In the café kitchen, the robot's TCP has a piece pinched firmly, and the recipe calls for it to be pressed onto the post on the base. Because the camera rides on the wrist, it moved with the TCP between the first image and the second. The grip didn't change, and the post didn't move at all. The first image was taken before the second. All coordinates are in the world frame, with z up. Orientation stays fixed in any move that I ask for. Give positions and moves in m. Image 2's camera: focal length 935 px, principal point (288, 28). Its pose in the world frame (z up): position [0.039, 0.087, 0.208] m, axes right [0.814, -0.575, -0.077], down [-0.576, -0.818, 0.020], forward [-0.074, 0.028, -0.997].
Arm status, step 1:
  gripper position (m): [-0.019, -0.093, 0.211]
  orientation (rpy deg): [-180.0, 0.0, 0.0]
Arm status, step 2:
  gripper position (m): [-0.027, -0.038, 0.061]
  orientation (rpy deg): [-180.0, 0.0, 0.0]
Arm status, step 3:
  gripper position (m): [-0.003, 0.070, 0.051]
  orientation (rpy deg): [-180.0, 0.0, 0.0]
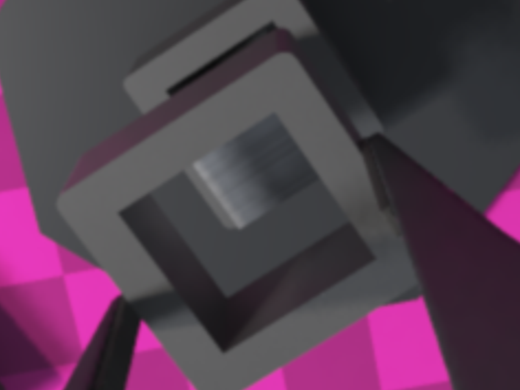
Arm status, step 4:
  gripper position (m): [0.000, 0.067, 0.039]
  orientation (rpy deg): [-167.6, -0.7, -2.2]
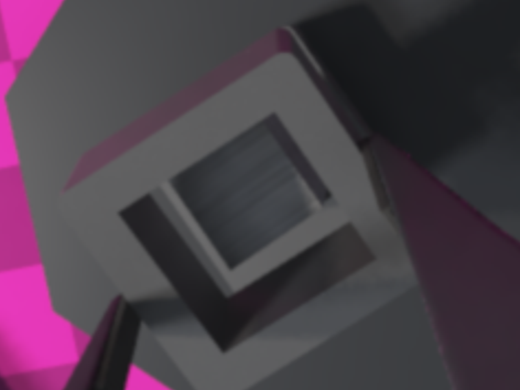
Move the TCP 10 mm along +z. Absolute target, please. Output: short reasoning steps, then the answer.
Now at [0.000, 0.067, 0.039]
Move by [0.000, 0.000, 0.010]
x: 0.000 + 0.000 = 0.000
y: 0.067 + 0.000 = 0.067
z: 0.039 + 0.010 = 0.049
Final answer: [0.000, 0.067, 0.049]

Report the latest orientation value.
[-167.6, -0.7, -2.2]

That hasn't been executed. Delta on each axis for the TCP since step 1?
[0.019, 0.160, -0.172]
